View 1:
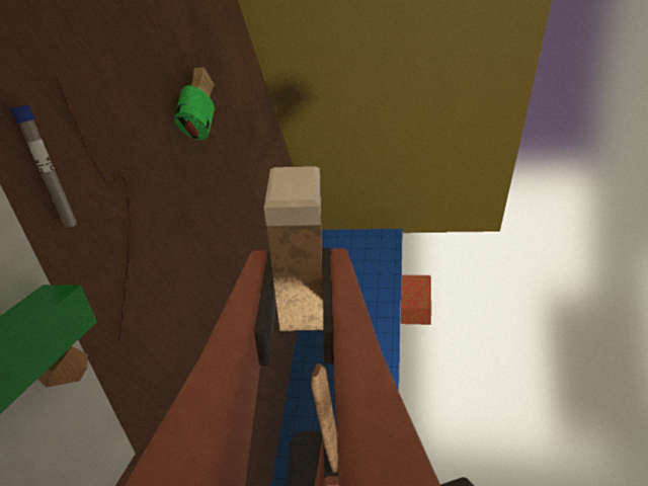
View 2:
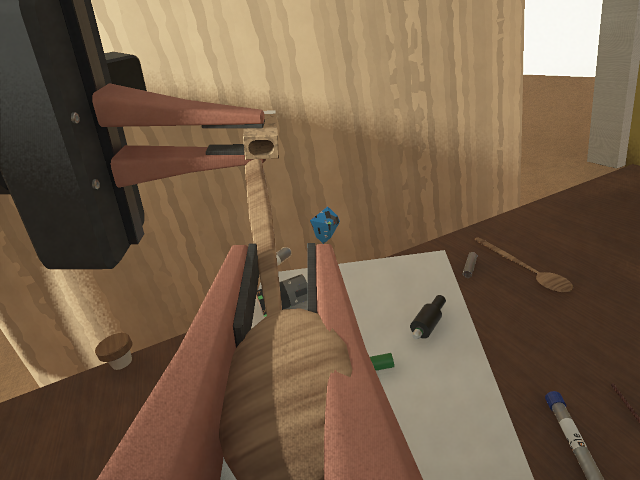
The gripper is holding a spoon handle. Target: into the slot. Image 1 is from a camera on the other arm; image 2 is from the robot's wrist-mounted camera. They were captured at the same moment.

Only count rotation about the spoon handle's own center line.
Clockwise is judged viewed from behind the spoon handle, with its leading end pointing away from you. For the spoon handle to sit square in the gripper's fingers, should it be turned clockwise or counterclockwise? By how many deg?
Clockwise, 22°

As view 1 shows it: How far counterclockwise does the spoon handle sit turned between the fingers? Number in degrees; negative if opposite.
-22
